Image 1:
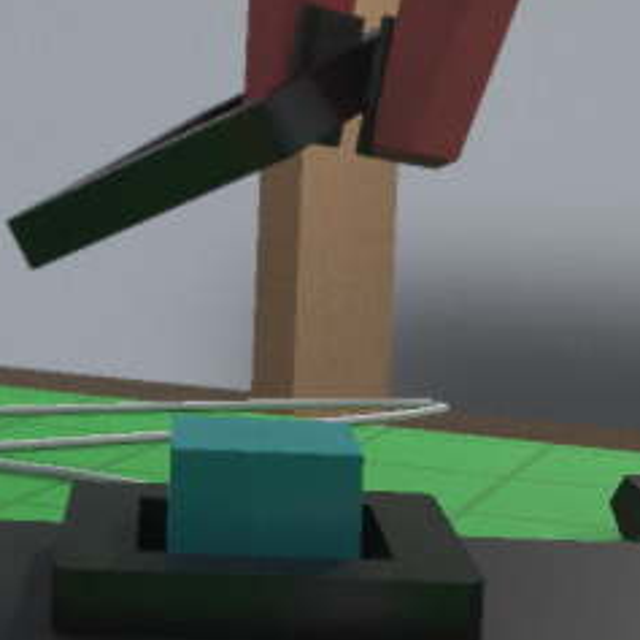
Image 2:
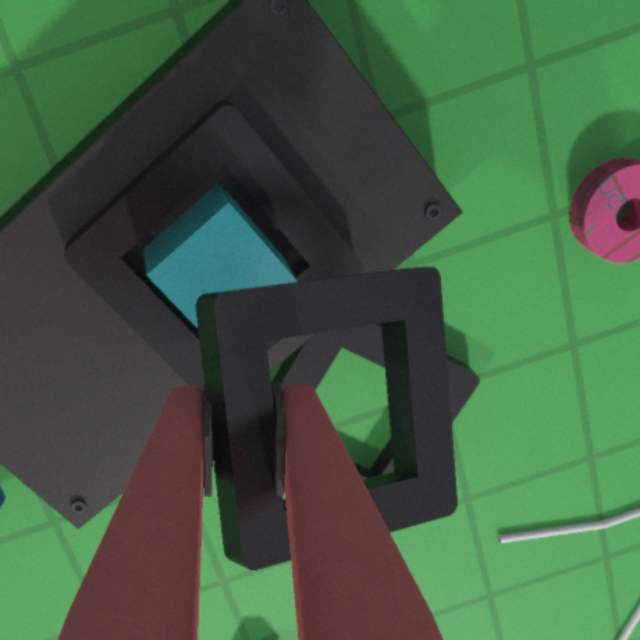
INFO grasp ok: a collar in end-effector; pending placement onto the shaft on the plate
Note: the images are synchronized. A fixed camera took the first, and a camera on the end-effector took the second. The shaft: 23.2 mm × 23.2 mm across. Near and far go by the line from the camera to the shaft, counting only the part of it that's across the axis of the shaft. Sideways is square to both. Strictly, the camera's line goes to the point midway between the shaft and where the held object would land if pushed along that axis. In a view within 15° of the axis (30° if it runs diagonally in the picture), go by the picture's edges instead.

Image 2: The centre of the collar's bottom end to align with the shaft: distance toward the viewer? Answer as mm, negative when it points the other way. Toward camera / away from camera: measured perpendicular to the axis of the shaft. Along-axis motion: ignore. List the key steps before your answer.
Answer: Image 2: leading end at (323, 409), shaft at (222, 278)
Image 1: leading end at (255, 155), shaft at (263, 434)
Let g be the gap along the axis, d the offset away from image 2's camera, and s the offset to the right in image 2
s ≈ 8.0 mm
In image 2 it looks 30.3 mm out along the axis: 0.33 g + 0.94 d - 0.06 s = 30.3
In image 1 it looks 37.4 mm out along the axis: 0.98 g + 0.17 d + 0.04 s = 37.4
Solving: g = 34.2 mm, d = 20.7 mm
Answer: +20.7
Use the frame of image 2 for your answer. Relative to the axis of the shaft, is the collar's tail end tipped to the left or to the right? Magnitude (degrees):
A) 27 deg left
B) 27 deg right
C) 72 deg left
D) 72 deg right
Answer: B
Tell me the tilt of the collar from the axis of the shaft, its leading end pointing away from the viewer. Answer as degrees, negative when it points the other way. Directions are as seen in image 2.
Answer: +10
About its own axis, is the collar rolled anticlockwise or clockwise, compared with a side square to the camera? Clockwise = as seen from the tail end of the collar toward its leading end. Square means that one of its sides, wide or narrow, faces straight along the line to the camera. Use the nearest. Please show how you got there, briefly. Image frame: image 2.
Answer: Across its leading end, its midline runs from (310, 279) to (335, 533)
Square to the camera, that would run from (341, 281) to (305, 537)
So it's rolled about 16° anticlockwise
Answer: anticlockwise
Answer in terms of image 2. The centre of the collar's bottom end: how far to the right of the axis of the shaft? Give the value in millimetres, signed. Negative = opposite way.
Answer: +8.0
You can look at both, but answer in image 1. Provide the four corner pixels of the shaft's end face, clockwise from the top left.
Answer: (171, 415), (347, 421), (364, 455), (171, 448)
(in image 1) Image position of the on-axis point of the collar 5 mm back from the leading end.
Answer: (238, 122)
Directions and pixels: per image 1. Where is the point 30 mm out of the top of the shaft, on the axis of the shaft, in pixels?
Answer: (272, 195)
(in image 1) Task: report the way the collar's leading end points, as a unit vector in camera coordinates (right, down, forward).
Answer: [0.45, 0.89, 0.05]
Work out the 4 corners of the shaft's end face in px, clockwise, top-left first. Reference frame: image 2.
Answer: (146, 275), (228, 202), (297, 281), (217, 348)
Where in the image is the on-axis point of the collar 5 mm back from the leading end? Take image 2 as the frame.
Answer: (338, 411)
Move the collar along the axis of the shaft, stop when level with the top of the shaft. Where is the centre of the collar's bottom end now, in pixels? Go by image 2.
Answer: (291, 343)
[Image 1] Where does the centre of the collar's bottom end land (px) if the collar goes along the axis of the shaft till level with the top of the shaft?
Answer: (245, 405)
